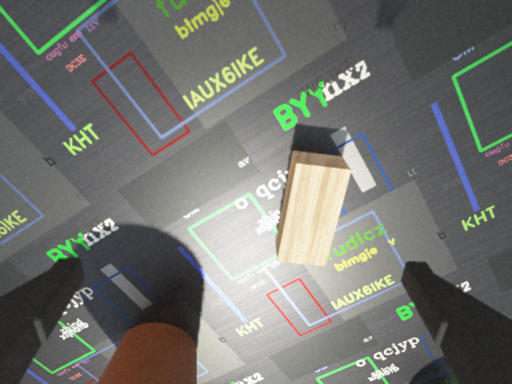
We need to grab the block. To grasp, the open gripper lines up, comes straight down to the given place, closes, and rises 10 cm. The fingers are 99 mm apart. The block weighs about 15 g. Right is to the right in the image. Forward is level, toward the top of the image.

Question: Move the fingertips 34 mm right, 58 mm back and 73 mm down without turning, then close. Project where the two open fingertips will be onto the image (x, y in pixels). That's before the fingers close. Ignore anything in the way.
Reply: [220, 266] and [394, 268]

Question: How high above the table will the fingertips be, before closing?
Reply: 7 mm

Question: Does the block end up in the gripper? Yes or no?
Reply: No

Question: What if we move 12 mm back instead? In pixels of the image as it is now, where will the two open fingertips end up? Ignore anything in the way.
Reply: [91, 298] and [395, 301]

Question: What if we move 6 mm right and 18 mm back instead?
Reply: [112, 311] and [409, 313]

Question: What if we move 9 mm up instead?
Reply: [71, 287] and [413, 290]
